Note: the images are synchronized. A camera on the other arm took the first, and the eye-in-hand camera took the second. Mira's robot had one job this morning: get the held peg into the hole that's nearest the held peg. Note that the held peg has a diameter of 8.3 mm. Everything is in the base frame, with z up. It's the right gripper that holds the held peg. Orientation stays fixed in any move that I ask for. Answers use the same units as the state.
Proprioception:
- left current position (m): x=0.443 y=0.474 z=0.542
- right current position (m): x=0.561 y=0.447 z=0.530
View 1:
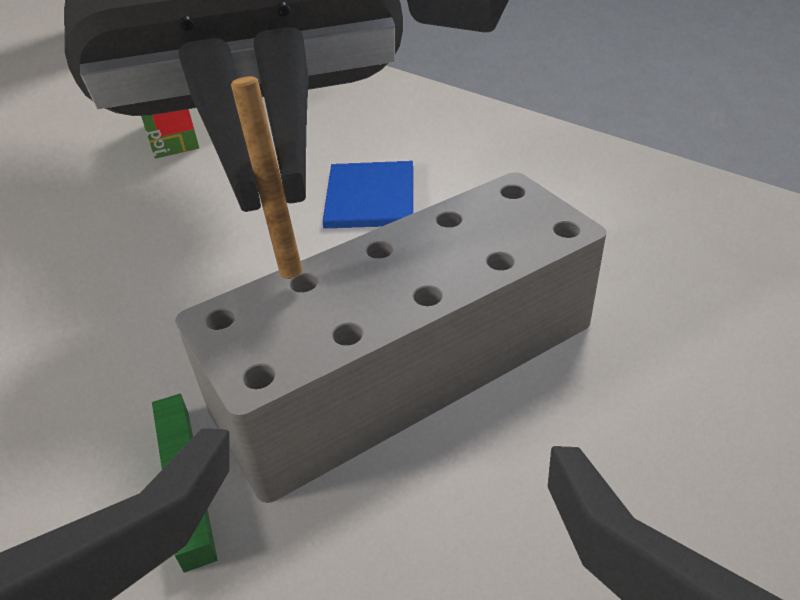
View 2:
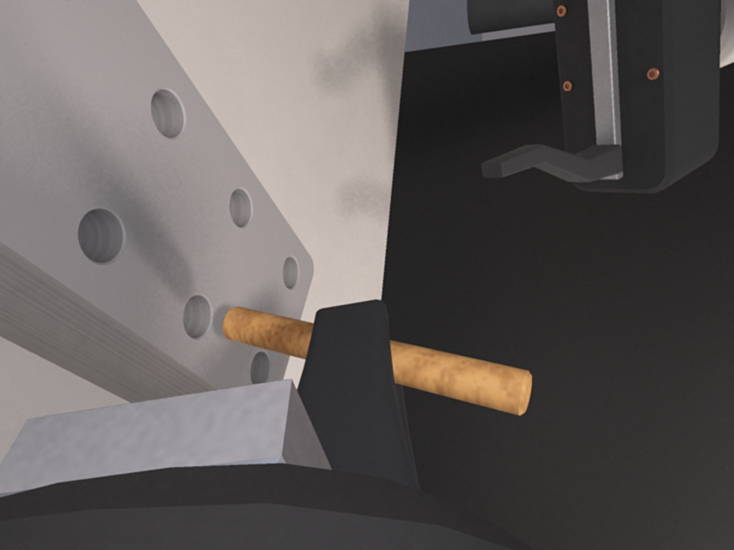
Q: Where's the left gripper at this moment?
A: x=0.443 y=0.474 z=0.542
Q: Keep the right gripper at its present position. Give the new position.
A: x=0.561 y=0.447 z=0.530
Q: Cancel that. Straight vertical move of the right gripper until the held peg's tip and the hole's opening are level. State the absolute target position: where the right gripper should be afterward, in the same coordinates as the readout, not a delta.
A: x=0.561 y=0.447 z=0.523
